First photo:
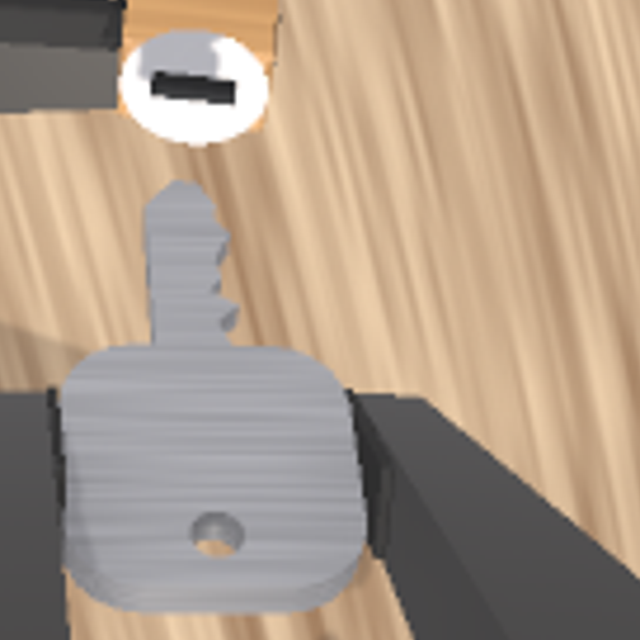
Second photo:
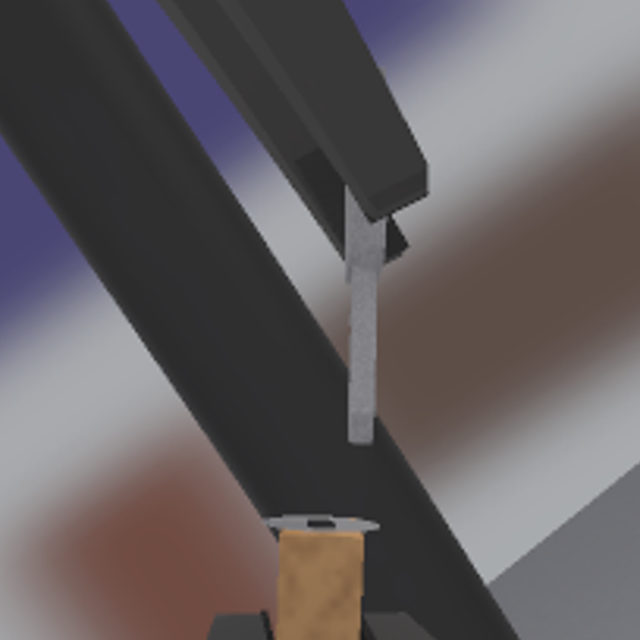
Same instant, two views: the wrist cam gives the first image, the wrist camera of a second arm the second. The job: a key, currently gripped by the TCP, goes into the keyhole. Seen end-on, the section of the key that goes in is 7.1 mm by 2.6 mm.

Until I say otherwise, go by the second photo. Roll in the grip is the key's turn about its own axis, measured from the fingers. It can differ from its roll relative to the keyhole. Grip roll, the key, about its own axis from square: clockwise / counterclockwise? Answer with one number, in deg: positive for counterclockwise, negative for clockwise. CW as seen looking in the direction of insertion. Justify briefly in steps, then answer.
Across its tip, its midline runs from (348, 442) to (371, 443)
Square in the fingers, that would run from (348, 442) to (371, 443)
So it's rolled about 0°
=> 0
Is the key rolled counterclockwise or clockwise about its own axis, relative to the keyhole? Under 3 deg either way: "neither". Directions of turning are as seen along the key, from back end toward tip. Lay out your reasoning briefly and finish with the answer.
Across its tip, its midline runs from (348, 442) to (371, 443)
Matched to the keyhole, that would run from (348, 442) to (371, 443)
So it's rolled about 0°
=> neither
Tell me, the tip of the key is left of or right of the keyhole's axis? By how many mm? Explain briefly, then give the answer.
Tip at (360, 442), keyhole at (321, 524)
Gap along the axis ≈ 9.2 mm
Pushed straight in, it lands at (357, 525)
Its miss has a component of 35.9 px right
Scale that way ≈ 9.01 px/mm
Offset = 35.9 / 9.01 = 4.0 mm
=> 4.0 mm right
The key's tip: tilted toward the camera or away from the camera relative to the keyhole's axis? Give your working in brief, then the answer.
If it were straight, the key would be seen about 87° from end-on
It's seen about 94° from end-on
Its back end leans 94 - 87 = 7° away from the camera, so its tip points toward the camera
=> toward
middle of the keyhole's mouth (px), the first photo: (193, 88)
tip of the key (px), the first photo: (182, 192)
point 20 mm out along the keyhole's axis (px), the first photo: (178, 249)
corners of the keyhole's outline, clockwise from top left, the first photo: (152, 70), (238, 79), (234, 105), (150, 96)
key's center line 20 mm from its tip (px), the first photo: (199, 370)
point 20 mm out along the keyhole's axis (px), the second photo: (326, 342)
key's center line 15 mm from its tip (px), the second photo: (363, 308)
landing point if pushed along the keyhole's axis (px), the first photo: (189, 121)
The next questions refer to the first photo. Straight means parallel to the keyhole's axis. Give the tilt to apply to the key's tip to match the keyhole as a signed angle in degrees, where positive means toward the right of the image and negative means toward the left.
+8°
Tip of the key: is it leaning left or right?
Left.
